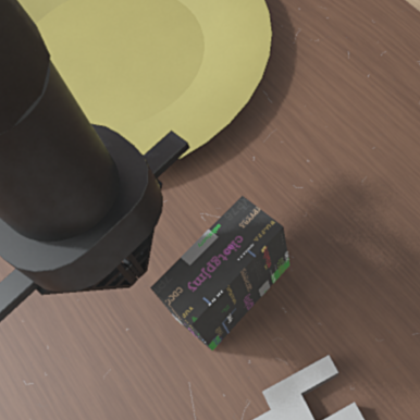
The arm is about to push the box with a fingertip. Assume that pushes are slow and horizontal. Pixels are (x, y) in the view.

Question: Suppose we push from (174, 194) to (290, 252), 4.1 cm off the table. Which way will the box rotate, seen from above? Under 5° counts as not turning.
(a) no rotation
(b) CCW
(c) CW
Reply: c
